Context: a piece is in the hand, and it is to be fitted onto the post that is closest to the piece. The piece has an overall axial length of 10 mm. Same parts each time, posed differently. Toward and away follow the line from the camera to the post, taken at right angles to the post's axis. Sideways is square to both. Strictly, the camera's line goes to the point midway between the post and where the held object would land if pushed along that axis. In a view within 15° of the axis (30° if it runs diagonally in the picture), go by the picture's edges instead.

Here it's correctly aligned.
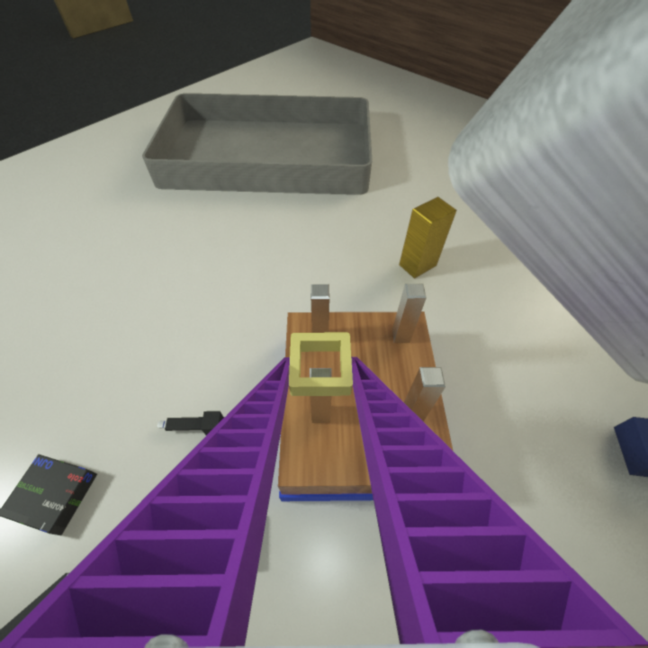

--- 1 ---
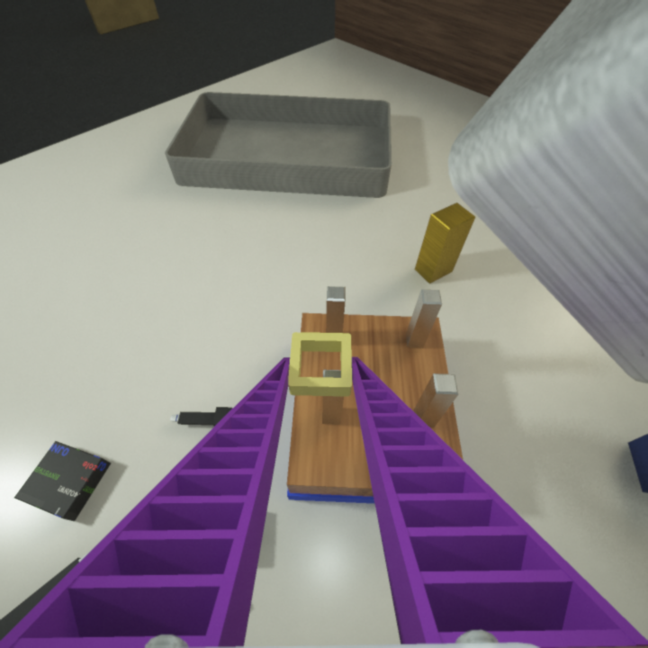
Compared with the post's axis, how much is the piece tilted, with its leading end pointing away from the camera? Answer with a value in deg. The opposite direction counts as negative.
0.0
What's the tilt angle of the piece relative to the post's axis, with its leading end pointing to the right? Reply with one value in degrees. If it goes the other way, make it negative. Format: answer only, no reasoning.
0.0
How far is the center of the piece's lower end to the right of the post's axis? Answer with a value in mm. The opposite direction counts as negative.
-6
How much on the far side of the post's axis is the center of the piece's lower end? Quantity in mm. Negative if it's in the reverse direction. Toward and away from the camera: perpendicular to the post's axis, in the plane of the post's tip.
0

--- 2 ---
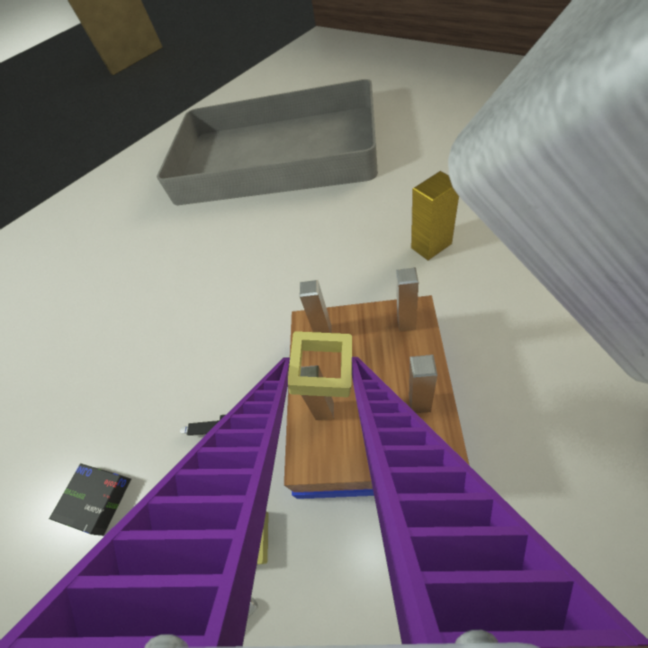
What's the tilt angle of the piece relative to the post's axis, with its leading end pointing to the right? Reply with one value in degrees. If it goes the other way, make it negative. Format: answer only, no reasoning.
-10.0
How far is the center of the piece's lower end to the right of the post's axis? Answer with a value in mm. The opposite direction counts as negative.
+7

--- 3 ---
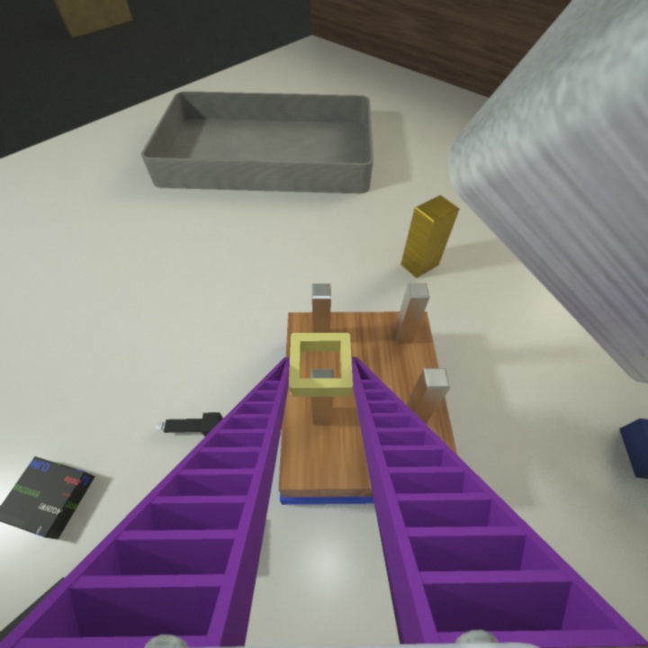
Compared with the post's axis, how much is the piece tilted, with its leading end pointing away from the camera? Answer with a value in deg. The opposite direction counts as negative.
+1.8
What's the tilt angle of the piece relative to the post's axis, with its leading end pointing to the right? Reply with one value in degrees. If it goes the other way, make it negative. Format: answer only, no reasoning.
-0.3
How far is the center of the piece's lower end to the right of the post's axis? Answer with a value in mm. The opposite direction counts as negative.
-1
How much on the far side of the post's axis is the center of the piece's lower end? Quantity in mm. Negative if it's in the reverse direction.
+2

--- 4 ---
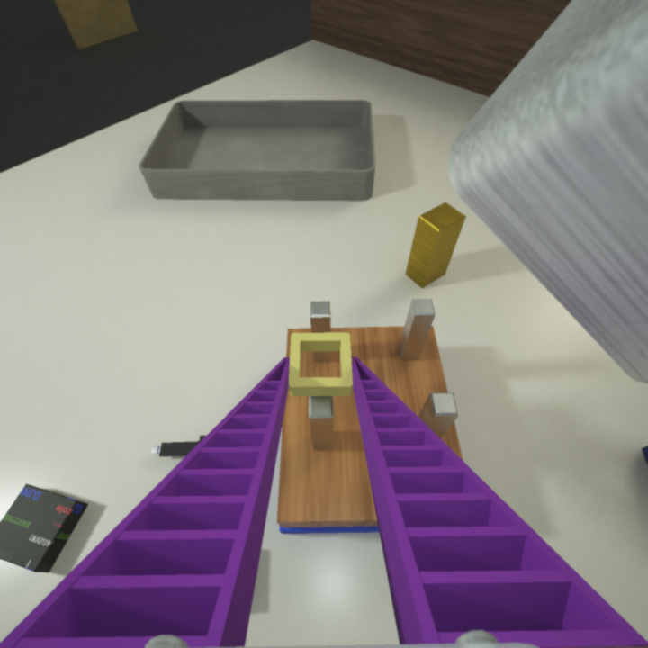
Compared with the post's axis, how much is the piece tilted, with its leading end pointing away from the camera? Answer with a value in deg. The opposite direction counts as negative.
+0.5
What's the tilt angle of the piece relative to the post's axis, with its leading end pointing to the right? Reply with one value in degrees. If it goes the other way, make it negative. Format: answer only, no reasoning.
-1.4
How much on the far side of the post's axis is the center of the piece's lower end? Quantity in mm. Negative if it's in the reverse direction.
+17

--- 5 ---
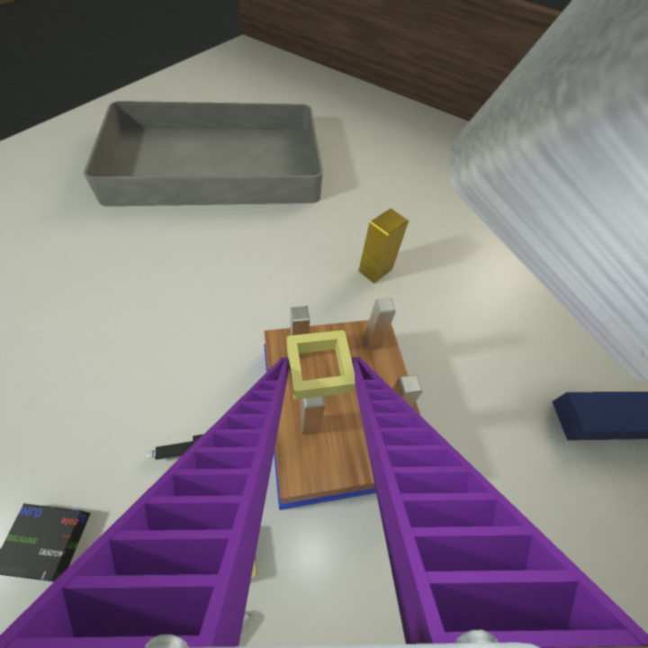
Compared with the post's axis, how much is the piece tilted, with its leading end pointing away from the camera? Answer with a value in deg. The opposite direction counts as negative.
0.0
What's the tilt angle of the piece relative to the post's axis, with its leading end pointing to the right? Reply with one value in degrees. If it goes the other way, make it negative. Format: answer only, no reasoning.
0.0
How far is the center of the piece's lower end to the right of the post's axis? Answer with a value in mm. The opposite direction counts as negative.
+1
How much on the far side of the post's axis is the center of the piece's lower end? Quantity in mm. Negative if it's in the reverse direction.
+2

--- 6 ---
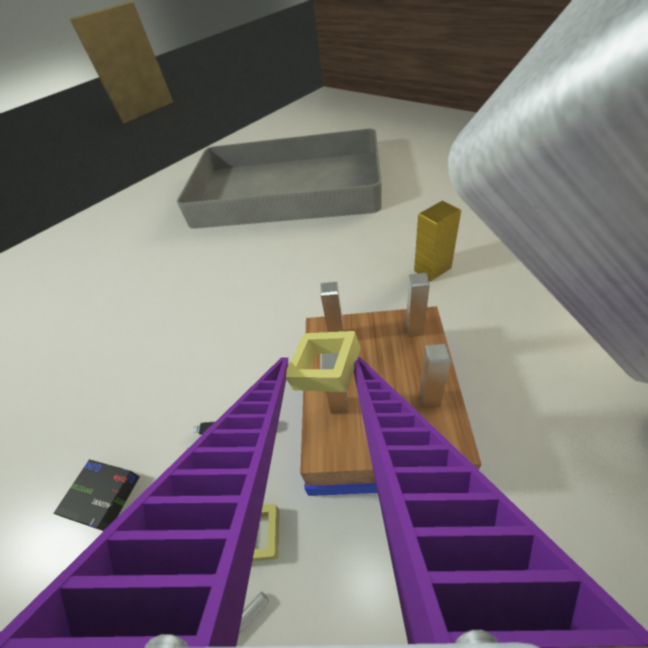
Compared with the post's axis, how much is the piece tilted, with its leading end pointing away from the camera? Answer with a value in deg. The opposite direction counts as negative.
-11.3
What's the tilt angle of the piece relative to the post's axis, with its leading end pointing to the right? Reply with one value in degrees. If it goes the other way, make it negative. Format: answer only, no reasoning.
+10.3
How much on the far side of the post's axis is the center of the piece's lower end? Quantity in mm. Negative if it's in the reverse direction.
-14

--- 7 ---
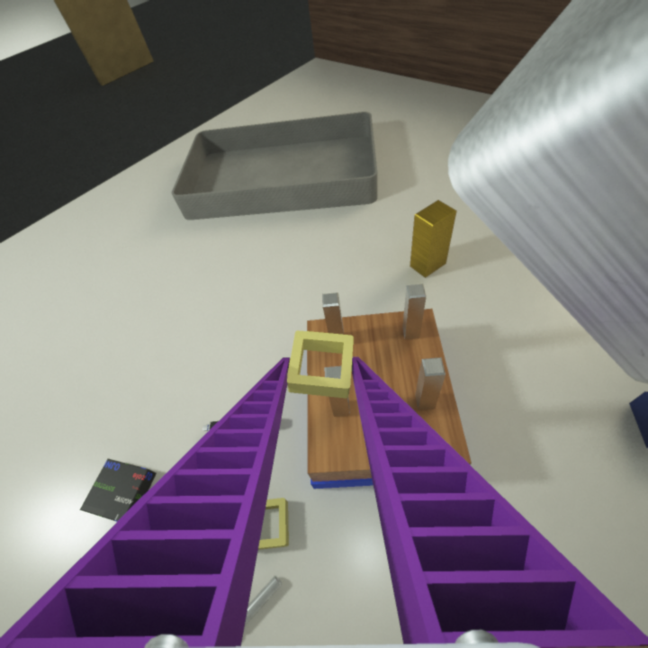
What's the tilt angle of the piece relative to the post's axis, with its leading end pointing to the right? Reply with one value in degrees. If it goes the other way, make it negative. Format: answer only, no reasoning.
-7.7
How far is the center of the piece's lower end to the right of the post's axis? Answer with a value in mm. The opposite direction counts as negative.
-6
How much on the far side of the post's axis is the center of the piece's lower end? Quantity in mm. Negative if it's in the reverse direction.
-13
